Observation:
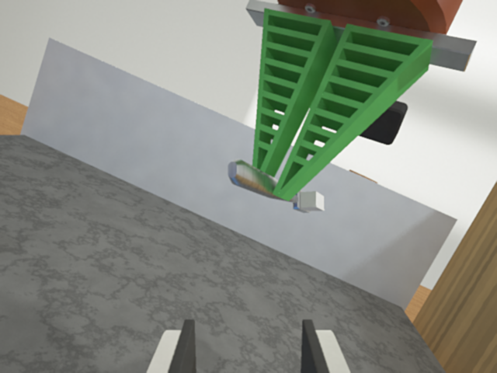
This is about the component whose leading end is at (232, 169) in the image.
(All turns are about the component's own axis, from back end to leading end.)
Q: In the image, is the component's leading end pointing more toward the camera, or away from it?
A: toward
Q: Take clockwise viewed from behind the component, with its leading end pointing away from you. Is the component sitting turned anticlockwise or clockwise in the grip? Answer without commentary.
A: clockwise
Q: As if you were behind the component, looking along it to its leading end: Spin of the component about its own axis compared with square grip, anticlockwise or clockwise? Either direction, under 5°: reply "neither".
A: clockwise
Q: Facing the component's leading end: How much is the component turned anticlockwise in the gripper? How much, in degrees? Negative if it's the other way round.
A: +27
